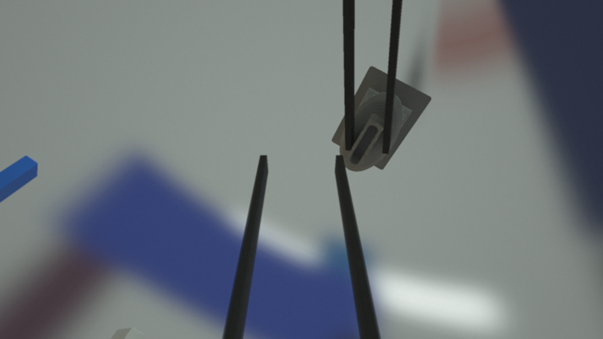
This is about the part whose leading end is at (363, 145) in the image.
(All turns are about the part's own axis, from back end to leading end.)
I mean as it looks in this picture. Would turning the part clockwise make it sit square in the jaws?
No
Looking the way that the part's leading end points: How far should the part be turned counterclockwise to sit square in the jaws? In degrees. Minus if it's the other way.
-25.9
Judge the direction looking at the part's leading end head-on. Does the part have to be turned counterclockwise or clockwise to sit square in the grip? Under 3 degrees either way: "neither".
Counterclockwise
